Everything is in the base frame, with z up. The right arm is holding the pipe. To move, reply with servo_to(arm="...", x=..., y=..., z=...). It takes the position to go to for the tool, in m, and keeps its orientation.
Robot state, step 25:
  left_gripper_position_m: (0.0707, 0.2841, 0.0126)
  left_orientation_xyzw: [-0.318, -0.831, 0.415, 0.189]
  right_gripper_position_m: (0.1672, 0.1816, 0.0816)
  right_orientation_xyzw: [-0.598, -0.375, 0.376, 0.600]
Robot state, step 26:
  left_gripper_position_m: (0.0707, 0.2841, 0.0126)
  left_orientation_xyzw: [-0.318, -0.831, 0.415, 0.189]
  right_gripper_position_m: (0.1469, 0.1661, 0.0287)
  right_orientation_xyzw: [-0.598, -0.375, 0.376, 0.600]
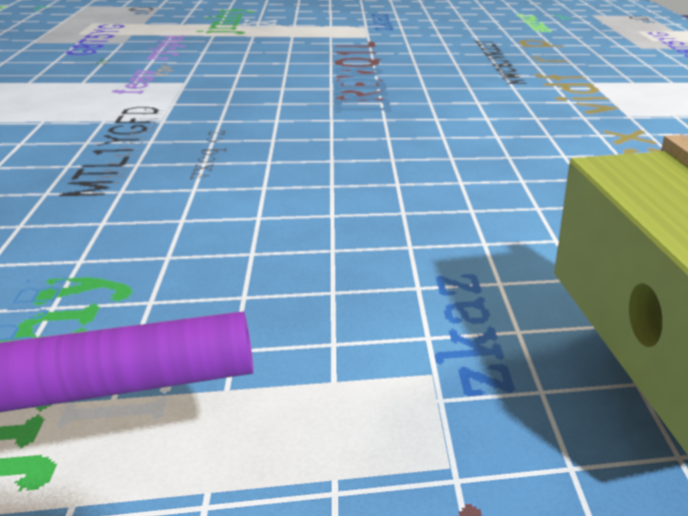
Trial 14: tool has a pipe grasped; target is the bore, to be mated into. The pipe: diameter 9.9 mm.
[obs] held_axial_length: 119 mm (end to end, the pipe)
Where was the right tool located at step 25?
(0.1672, 0.1816, 0.0816)
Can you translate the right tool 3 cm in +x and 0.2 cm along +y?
servo_to(arm="right", x=0.1769, y=0.1681, z=0.0287)
